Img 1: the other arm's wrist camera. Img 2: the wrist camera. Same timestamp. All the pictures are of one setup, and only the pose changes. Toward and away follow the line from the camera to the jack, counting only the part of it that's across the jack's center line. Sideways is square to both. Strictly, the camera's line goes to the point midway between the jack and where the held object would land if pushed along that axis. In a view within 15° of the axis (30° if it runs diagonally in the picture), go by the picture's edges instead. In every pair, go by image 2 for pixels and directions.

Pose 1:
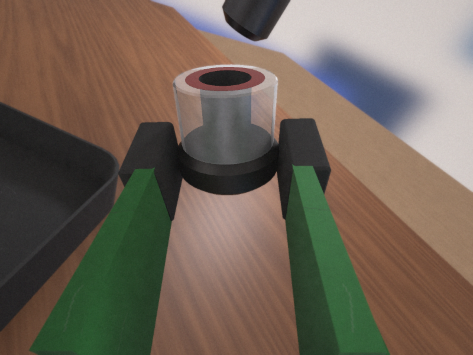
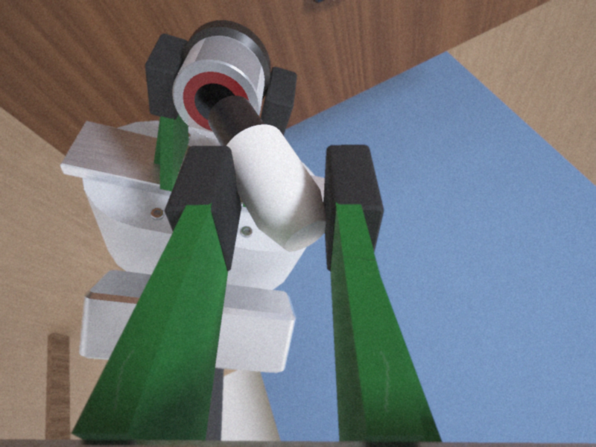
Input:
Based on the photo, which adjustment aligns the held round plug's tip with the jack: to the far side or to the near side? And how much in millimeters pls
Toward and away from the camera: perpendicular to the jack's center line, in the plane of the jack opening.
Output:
4.5 mm to the far side
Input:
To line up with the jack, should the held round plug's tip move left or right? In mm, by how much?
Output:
3.0 mm left
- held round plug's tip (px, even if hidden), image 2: (227, 111)

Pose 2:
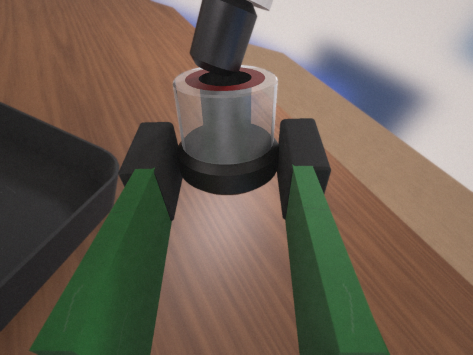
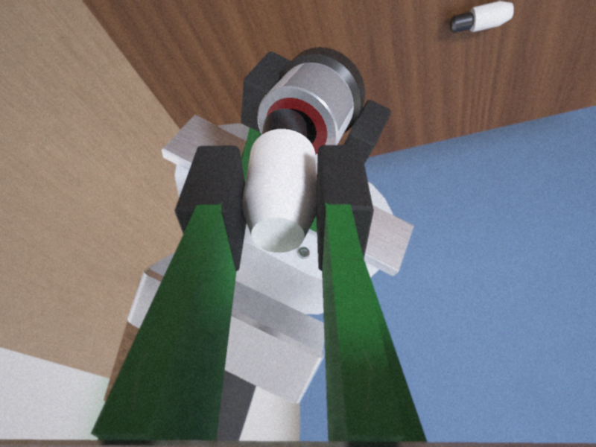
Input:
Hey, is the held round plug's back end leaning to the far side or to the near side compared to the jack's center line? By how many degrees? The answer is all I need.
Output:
12° to the near side
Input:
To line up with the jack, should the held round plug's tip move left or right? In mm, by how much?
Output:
2.8 mm right
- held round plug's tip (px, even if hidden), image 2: (285, 125)

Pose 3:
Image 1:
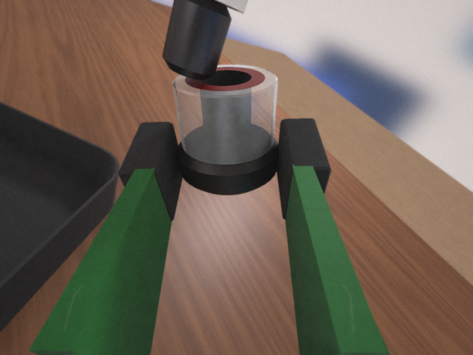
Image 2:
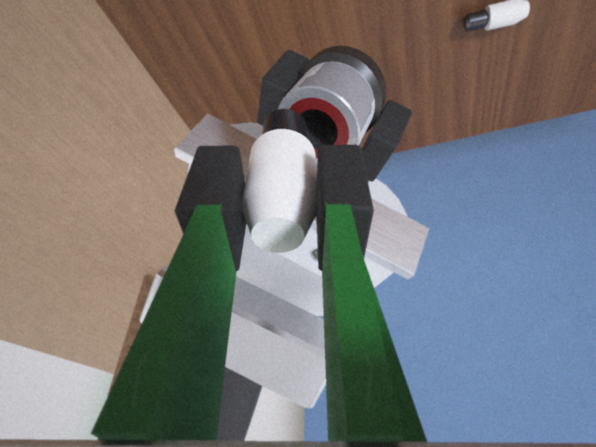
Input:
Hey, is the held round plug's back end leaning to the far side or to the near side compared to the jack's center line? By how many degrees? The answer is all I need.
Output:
13° to the near side
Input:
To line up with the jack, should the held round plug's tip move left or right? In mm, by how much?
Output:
7.0 mm right
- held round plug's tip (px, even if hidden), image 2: (285, 125)

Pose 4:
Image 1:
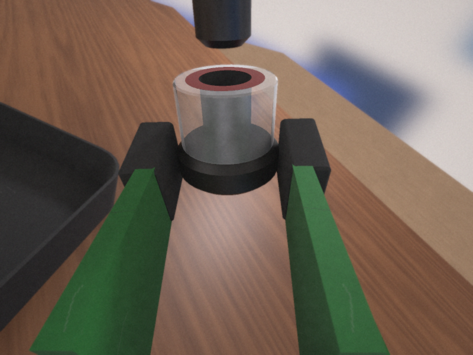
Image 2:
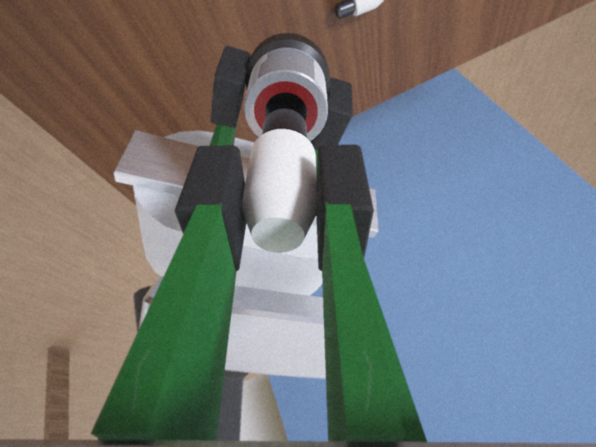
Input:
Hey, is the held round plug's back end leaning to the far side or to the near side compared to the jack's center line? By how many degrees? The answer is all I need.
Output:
0°
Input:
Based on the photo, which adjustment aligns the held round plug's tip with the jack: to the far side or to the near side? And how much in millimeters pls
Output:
0.0 mm
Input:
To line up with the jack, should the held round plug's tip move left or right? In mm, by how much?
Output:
0.0 mm
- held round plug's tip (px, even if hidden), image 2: (285, 125)
